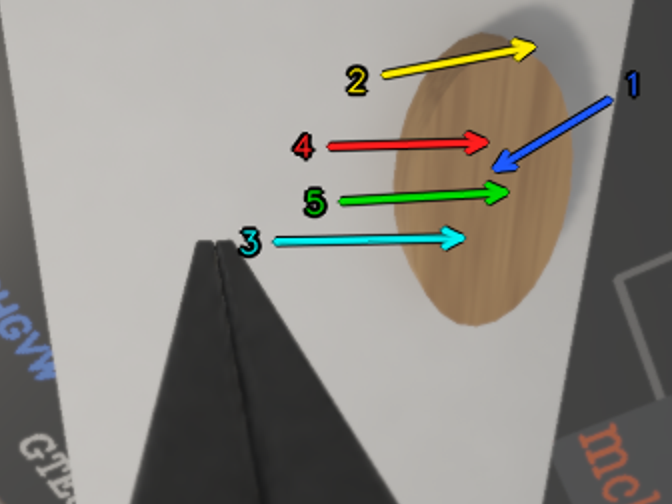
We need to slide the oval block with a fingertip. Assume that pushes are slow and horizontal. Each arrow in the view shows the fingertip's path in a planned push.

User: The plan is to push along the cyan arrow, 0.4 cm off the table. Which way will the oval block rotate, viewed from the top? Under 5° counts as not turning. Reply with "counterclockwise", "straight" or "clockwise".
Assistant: counterclockwise
